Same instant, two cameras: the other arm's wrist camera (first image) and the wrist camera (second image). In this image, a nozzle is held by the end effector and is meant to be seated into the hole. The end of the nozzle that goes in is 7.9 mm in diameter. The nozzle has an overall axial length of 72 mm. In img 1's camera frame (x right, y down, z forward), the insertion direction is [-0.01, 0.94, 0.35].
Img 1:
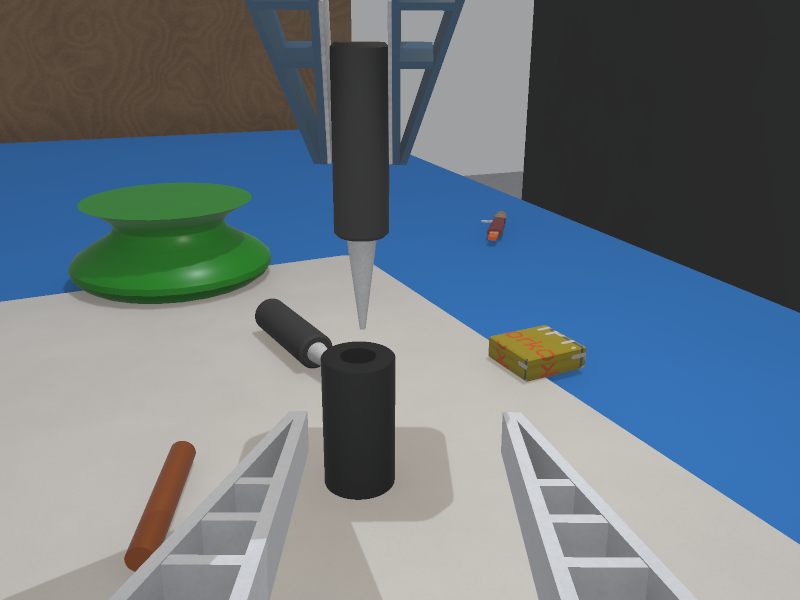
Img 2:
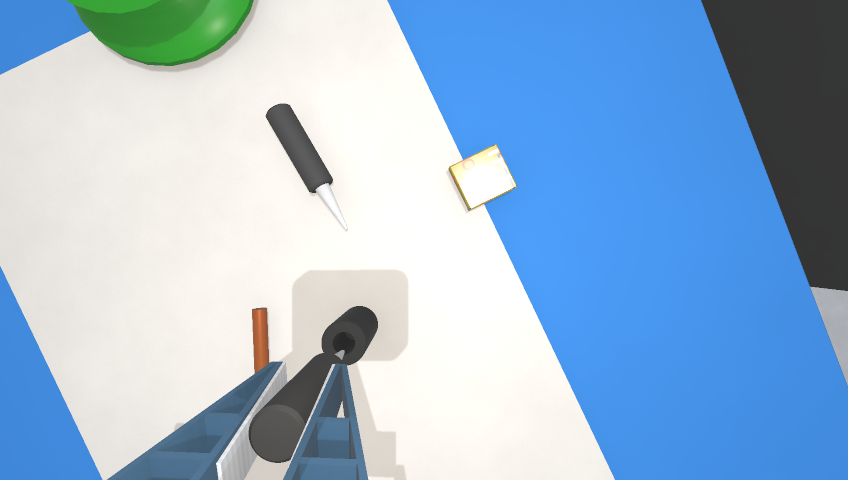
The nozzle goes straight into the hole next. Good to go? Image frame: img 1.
No. Move the nozzle 1.3 mm left and 1.4 mm farther from the camera. Then push it straight in.
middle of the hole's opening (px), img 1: x=358, y=355
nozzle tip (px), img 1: x=362, y=328
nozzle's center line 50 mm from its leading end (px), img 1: x=360, y=138
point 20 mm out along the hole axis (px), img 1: x=357, y=286
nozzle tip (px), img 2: x=342, y=351
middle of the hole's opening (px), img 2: x=343, y=343
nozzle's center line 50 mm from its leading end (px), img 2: x=305, y=398
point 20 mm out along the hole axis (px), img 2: x=332, y=356
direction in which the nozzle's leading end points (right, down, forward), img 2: [0.01, 0.00, 1.00]
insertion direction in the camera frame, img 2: [0.01, -0.01, 1.00]
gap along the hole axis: 8.5 mm
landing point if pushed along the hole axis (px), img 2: x=347, y=346
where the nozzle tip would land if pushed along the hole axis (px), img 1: x=363, y=357

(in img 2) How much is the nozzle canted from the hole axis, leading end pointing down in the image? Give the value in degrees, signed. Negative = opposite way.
0
